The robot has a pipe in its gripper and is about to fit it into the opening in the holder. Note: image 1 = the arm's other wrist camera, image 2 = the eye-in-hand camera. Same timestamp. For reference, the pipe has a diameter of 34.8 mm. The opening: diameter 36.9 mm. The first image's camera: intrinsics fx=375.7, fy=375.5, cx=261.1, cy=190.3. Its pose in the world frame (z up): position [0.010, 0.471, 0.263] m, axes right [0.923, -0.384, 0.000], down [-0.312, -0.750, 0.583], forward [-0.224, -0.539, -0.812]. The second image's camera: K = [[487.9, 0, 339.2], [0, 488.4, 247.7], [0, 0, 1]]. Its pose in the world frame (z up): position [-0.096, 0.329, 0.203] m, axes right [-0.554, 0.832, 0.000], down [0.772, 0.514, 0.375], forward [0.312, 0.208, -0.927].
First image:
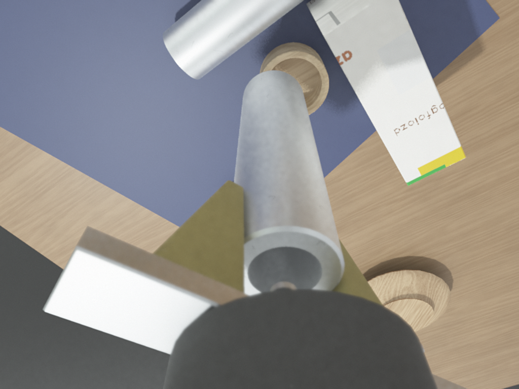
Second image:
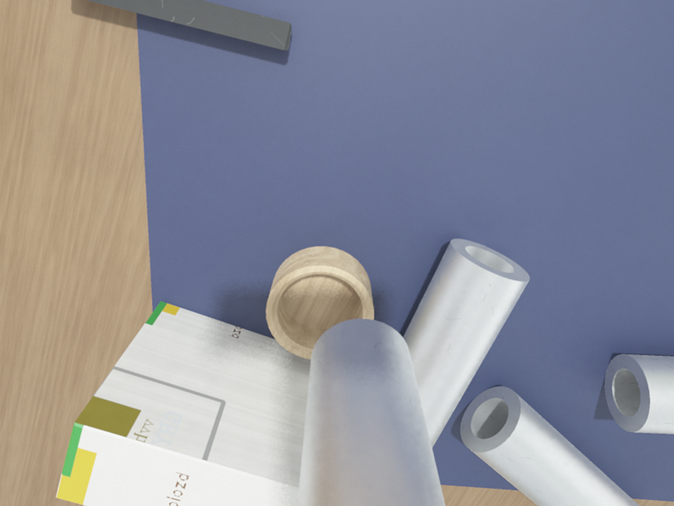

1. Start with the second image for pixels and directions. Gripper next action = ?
Shift the pipe 16 mm left and 3 mm away from the camera. Then guide it straight in.

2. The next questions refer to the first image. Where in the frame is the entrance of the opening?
(294, 87)

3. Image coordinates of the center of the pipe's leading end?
(273, 100)

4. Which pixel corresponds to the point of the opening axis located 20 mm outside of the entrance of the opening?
(296, 98)

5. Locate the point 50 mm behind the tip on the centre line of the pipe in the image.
(276, 142)

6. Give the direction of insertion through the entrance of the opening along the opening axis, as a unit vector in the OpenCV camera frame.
[0.00, -0.58, 0.81]

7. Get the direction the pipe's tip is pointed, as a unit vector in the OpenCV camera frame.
[0.00, -0.58, 0.81]

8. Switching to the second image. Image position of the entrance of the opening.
(319, 315)

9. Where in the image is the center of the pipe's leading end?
(360, 361)

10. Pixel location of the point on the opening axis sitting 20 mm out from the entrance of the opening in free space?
(318, 341)

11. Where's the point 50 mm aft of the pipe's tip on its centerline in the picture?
(368, 478)

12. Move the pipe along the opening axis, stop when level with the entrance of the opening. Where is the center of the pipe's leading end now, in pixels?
(357, 308)

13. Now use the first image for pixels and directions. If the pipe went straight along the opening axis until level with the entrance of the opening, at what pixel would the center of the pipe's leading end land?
(271, 78)

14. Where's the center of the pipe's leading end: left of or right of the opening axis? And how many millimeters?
left, 14 mm

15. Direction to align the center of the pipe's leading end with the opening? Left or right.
right
